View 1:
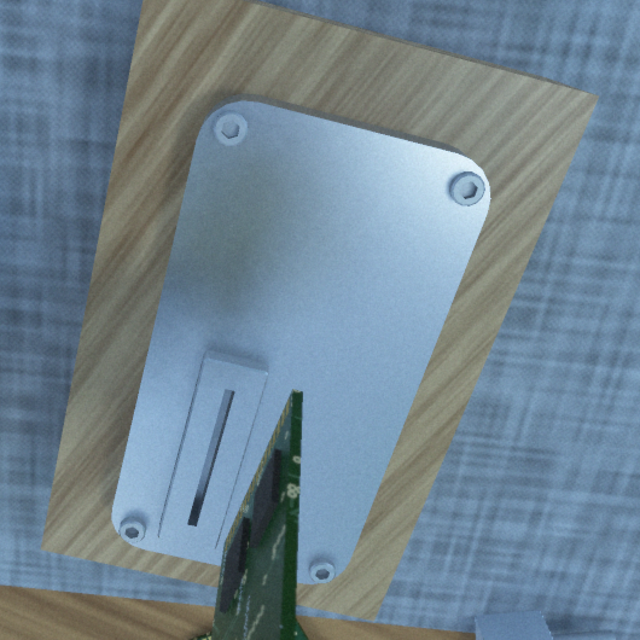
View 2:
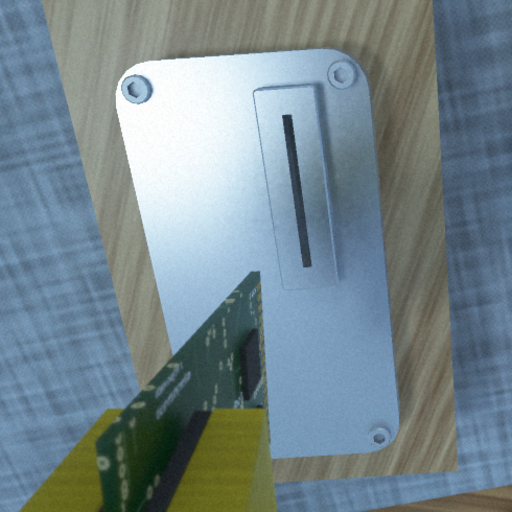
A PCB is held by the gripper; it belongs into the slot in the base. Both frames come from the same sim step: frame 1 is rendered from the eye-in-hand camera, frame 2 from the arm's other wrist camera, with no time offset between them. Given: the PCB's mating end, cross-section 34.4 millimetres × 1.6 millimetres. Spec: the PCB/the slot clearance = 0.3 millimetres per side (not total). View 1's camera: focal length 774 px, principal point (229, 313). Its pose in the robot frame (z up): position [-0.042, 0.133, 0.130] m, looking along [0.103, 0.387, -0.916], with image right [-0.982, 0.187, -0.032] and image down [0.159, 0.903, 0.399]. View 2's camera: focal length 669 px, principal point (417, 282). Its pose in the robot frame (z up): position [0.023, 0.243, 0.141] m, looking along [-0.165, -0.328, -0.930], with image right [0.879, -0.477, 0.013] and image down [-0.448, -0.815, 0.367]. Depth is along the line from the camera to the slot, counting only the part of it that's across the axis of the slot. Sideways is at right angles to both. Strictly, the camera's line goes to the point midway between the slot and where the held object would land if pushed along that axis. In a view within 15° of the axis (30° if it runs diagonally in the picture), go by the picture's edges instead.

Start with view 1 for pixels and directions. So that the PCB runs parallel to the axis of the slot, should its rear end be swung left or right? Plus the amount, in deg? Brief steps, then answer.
Tip at (260, 471)
20 mm back along its center line: (251, 572)
If it were straight, that would be at (261, 559)
The difference has a component of 9.6 px left
At about 7.43 px/mm, that's 9.6 / 7.43 = 1.3 mm
Its rear end leans asin(1.3 / 20) = 4° that way, so its tip points right
Answer: Right, 4°
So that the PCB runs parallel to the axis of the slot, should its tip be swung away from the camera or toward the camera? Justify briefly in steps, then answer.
If it were straight, the PCB would be seen about 35° from end-on
It's seen about 42° from end-on
Its rear end leans 42 - 35 = 7° away from the camera, so its tip points toward the camera
Answer: Away
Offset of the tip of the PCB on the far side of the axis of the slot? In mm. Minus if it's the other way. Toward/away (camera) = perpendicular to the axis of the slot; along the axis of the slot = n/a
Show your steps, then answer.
View 1: tip at (260, 471), slot at (210, 460)
View 2: tip at (261, 359), slot at (297, 194)
Let g be the gap along the axis, d the offset away from view 1's camera, and s the offset to the right in view 1
s ≈ 9.2 mm
In view 1 it looks 1.0 mm out along the axis: 0.57 g + 0.82 d - 0.04 s = 1.0
In view 2 it looks 30.0 mm out along the axis: 0.29 g - 0.62 d + 0.73 s = 30.0
Solving: g = 33.7 mm, d = -21.8 mm
Answer: -21.8
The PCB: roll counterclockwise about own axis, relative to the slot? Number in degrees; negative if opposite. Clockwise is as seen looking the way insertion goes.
-4
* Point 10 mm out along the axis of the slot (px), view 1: (207, 489)
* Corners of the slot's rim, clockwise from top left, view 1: (225, 388), (235, 391), (196, 526), (187, 524)
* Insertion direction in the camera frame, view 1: [0.03, -0.40, 0.92]
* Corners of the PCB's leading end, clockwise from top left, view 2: (251, 270), (260, 270), (270, 442), (262, 443)
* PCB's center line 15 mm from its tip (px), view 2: (244, 390)
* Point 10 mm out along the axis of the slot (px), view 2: (290, 205)
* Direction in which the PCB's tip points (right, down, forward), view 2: [-0.04, -0.23, 0.97]
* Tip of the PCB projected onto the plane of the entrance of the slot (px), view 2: (290, 291)
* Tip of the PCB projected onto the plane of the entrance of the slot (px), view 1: (259, 371)
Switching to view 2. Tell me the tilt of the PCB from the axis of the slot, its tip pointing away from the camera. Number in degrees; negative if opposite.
8
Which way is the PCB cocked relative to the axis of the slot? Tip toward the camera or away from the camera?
Away
